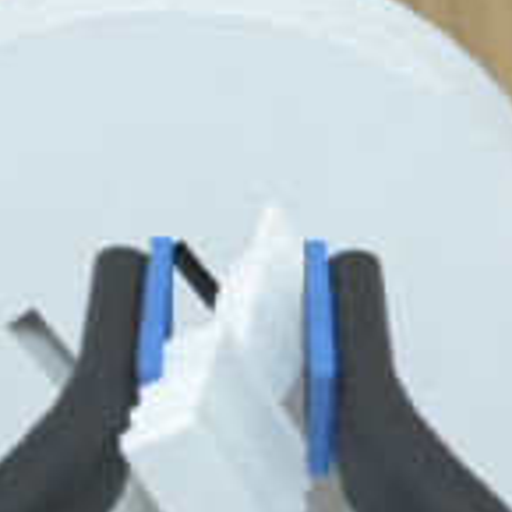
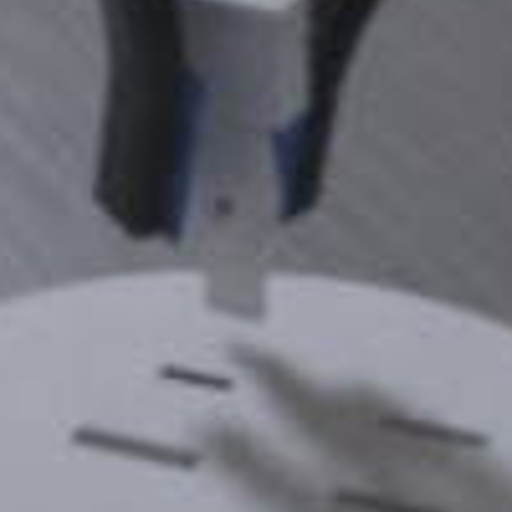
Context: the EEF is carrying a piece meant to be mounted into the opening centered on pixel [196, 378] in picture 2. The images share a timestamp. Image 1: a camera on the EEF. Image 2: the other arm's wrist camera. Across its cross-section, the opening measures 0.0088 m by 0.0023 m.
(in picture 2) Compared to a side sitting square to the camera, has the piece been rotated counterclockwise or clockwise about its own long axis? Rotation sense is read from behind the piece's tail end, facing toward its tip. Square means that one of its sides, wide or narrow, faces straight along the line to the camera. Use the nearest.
Clockwise
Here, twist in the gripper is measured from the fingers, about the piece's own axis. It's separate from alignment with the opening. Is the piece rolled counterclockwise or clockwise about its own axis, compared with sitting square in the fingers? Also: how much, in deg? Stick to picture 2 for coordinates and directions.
Counterclockwise, 32°
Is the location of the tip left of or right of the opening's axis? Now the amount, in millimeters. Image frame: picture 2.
Right, 4 mm
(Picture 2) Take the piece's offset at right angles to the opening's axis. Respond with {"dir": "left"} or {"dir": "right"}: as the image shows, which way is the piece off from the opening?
{"dir": "right"}
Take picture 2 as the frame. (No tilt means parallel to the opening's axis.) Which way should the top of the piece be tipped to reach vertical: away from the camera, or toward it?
away
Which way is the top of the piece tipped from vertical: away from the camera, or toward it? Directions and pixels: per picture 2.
toward
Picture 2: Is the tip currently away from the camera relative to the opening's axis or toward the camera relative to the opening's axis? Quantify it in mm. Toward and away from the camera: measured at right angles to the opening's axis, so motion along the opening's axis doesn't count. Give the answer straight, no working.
Away, 11 mm
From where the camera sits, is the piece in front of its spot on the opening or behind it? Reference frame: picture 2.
behind
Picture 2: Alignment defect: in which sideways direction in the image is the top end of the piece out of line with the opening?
Left
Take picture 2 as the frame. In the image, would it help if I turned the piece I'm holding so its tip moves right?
No
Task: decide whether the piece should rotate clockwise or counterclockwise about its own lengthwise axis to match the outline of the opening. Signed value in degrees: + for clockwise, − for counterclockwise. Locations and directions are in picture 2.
-7
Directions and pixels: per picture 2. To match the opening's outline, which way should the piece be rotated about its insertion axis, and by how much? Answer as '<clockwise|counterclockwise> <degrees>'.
counterclockwise 7
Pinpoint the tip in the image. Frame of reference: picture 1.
[291, 233]
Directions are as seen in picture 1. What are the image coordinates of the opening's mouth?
[198, 278]
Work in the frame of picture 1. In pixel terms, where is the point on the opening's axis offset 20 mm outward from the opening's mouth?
[181, 375]
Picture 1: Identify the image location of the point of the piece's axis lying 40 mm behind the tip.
[211, 489]
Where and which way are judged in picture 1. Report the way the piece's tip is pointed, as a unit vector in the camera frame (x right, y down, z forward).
[0.17, -0.33, 0.93]
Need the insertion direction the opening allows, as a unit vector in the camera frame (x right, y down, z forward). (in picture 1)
[0.05, -0.25, 0.97]
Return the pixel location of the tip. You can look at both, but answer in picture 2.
[236, 314]
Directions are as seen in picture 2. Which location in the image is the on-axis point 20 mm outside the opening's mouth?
[203, 221]
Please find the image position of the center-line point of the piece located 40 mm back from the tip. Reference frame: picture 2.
[232, 11]
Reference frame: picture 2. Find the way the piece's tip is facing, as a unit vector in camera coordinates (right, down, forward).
[0.01, 0.78, 0.62]
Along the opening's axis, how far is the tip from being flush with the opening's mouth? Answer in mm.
3 mm
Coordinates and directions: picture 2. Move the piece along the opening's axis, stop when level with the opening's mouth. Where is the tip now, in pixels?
[234, 338]
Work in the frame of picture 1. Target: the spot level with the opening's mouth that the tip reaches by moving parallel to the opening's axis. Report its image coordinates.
[292, 220]
